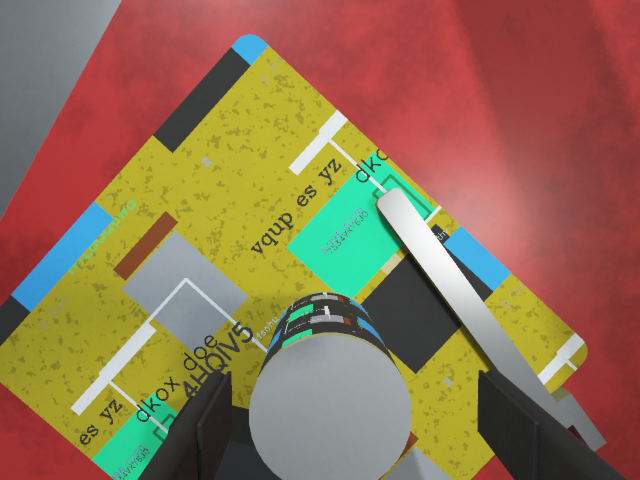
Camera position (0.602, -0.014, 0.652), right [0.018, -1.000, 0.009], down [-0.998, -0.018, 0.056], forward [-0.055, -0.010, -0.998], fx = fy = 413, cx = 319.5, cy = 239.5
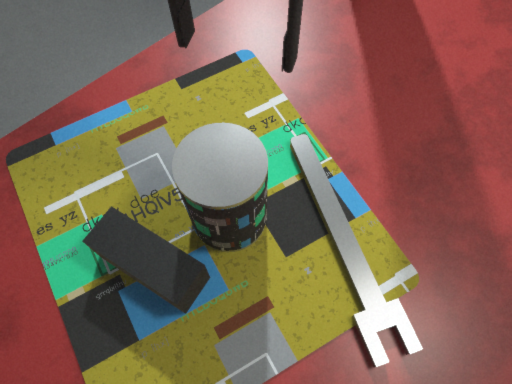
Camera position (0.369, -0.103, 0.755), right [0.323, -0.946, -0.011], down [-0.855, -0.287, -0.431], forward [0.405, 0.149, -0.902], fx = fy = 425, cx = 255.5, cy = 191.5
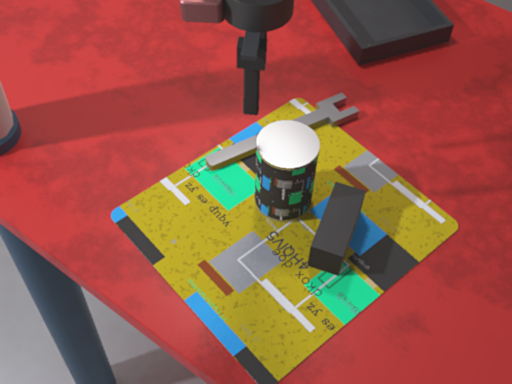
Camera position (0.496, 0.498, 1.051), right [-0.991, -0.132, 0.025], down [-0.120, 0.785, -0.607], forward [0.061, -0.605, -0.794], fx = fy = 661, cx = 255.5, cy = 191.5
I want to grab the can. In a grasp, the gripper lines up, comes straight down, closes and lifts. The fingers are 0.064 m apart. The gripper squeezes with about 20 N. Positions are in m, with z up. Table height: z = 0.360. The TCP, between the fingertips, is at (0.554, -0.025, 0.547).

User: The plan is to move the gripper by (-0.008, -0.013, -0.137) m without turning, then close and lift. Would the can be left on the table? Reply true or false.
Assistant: true
